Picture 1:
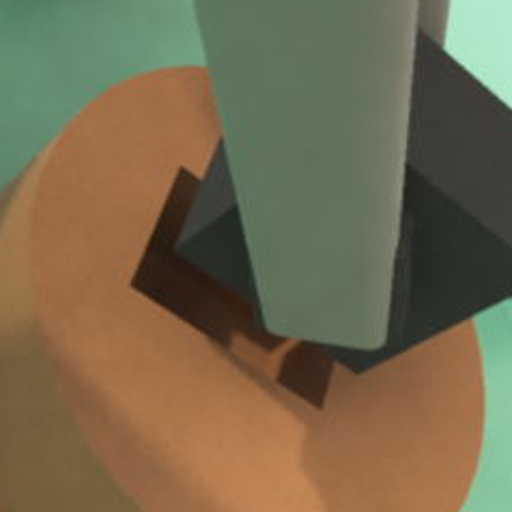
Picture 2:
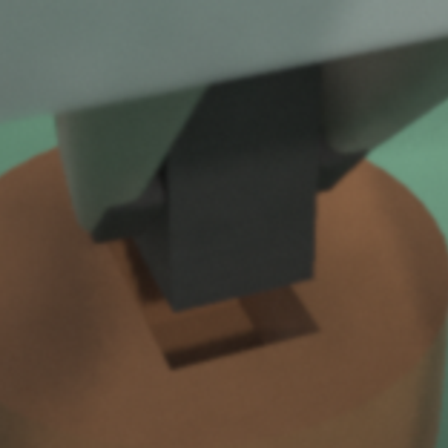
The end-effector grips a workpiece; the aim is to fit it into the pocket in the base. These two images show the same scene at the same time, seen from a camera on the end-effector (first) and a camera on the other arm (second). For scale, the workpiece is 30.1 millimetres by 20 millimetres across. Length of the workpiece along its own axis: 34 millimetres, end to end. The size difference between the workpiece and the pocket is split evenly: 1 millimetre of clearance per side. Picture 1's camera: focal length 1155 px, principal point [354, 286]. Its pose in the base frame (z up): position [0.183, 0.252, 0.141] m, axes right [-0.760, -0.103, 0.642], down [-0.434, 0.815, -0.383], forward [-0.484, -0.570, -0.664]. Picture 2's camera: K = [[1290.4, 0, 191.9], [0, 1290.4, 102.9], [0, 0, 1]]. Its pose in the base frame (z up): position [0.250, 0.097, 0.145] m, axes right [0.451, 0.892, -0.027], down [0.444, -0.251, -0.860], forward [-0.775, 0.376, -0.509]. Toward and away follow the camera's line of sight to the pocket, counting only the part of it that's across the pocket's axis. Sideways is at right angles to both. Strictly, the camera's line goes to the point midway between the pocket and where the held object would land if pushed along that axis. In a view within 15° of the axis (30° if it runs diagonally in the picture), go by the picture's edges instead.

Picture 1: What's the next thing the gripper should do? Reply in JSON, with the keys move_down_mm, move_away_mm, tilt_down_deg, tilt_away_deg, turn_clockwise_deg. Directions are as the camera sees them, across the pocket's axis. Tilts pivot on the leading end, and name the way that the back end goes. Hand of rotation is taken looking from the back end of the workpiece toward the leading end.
{"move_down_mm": 0.7, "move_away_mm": 0.2, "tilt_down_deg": 0, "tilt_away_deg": 0, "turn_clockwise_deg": 0}
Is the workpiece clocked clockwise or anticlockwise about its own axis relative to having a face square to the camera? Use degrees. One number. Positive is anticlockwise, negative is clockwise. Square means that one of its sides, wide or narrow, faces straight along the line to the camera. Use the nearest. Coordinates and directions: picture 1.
+29
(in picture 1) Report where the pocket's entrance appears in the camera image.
[251, 287]
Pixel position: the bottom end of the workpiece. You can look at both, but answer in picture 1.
[287, 257]
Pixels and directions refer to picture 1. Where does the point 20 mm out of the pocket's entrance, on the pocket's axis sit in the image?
[343, 226]
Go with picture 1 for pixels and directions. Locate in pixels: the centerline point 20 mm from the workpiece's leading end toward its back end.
[387, 191]
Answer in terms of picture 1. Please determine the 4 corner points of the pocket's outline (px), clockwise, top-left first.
[180, 164], [353, 289], [321, 411], [129, 285]
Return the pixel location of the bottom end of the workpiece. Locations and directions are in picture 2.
[206, 233]
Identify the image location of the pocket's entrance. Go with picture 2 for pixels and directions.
[206, 281]
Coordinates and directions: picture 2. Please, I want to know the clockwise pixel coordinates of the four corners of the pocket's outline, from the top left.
[103, 236], [237, 206], [322, 331], [170, 371]
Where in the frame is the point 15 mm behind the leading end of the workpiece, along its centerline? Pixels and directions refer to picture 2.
[204, 144]
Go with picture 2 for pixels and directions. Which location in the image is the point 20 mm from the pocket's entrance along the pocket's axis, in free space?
[203, 166]
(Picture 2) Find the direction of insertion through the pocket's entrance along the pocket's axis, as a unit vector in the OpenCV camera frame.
[0.03, 0.86, 0.51]
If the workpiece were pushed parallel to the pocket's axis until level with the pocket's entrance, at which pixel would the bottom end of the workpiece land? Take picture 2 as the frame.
[207, 284]
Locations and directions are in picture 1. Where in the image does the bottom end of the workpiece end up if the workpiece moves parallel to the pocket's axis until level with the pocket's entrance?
[247, 284]
